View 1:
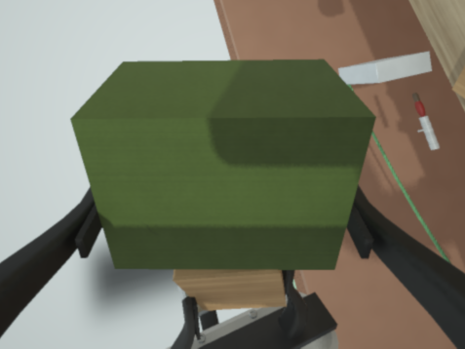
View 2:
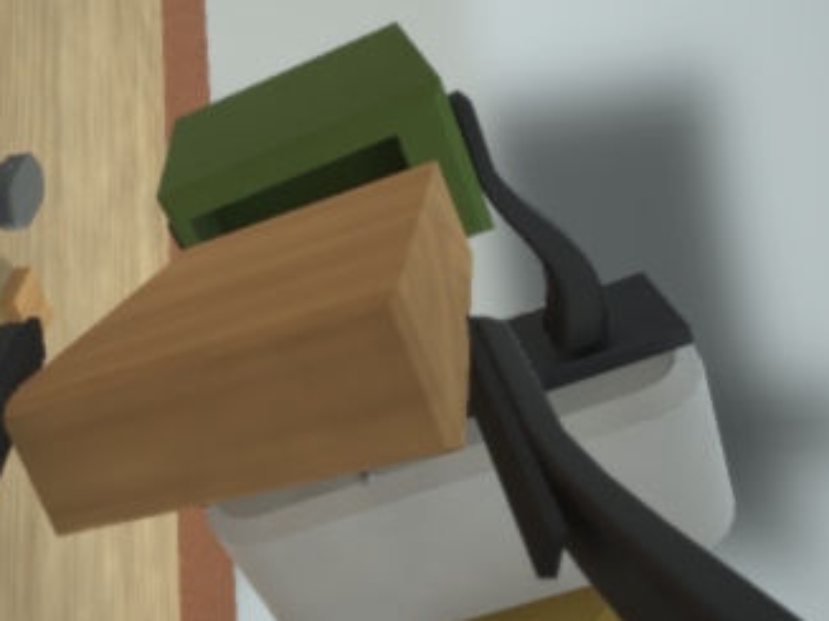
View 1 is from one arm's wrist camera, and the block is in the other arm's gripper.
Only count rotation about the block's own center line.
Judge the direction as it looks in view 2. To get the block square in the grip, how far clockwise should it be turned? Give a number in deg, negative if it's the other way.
23
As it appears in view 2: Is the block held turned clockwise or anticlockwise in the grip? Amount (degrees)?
Anticlockwise, 23°
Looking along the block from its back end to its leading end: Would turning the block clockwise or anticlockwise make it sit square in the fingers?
Clockwise
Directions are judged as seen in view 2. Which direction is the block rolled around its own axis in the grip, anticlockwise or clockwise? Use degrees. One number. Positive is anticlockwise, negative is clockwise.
23
